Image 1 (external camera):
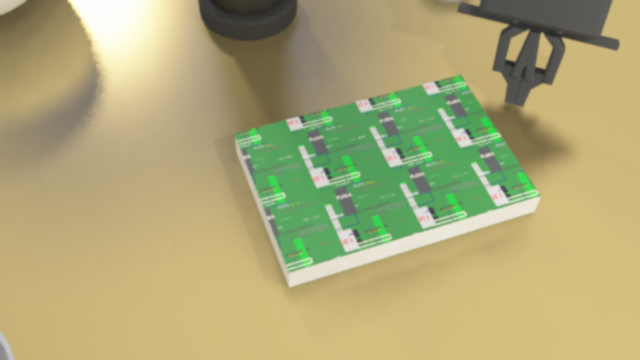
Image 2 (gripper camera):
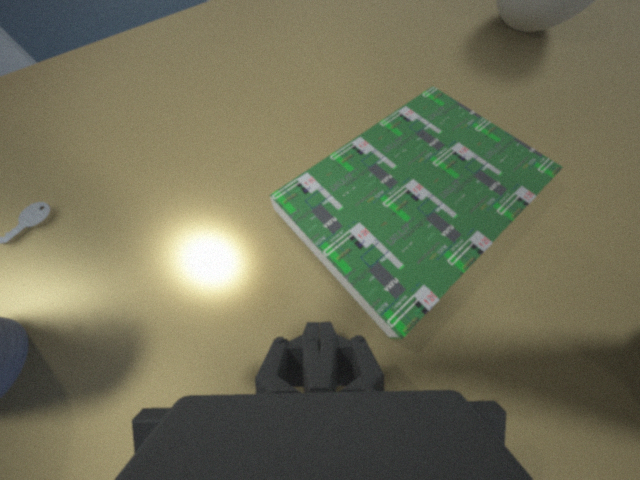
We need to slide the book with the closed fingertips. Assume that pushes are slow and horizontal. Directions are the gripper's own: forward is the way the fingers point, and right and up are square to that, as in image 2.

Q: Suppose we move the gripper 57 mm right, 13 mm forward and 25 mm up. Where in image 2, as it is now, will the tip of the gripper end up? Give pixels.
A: [402, 290]

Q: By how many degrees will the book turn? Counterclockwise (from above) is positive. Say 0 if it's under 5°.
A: 11

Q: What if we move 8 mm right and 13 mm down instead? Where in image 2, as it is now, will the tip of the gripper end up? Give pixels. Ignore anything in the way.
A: [332, 356]

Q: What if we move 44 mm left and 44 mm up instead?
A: [247, 268]
